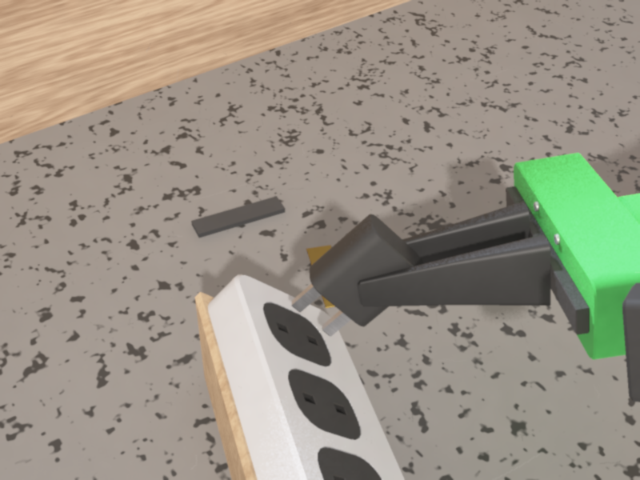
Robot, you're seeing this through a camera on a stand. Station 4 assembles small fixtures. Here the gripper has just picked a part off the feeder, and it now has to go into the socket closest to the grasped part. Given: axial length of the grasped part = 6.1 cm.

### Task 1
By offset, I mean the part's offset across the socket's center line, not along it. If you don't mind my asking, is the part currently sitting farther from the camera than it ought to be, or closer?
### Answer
farther
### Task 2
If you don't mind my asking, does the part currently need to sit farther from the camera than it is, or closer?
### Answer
closer
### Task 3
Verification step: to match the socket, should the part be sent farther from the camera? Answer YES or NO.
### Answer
NO
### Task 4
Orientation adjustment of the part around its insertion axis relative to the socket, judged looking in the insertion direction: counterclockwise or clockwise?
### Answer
counterclockwise
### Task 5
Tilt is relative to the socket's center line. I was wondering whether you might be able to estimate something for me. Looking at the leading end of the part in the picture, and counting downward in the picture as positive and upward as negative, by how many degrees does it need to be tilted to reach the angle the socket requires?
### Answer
+2.4°
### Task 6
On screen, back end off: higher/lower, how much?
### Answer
Lower, 2.4°
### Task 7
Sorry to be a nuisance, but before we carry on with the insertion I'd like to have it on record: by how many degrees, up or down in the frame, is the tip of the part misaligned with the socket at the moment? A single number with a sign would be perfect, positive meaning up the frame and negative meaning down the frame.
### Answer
+2.4°
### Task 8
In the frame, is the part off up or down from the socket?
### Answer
up
